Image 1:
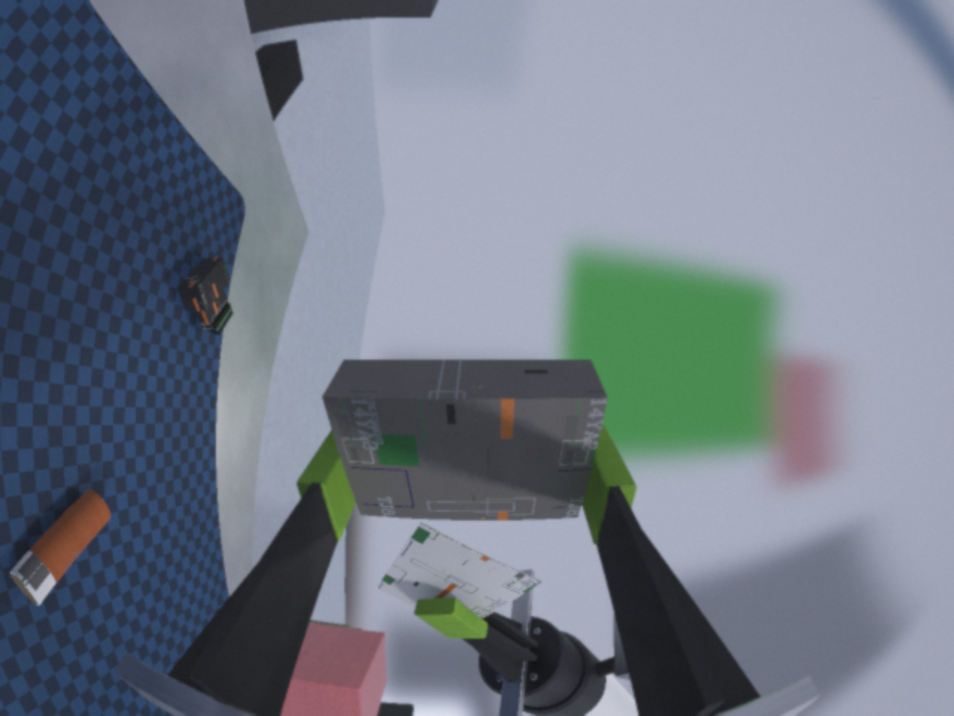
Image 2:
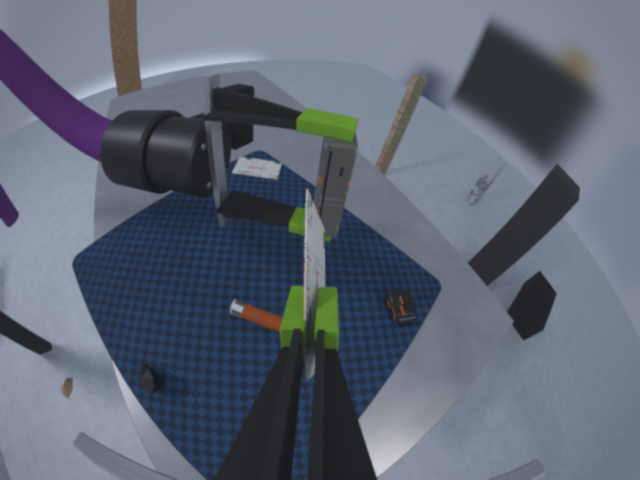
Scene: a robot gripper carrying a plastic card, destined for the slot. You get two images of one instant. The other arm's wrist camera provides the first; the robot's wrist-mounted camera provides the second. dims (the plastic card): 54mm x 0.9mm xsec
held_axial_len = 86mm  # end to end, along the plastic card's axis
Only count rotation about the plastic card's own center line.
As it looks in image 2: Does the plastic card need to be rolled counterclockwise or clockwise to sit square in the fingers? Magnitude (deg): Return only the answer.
Clockwise, 8.2°

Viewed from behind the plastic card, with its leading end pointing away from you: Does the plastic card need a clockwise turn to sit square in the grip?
Yes

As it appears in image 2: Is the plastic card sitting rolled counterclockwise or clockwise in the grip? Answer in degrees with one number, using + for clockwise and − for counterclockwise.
-8.2

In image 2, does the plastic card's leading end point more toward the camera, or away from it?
Away

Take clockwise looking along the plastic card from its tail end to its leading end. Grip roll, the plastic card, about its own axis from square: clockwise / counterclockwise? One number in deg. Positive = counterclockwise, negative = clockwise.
8.2
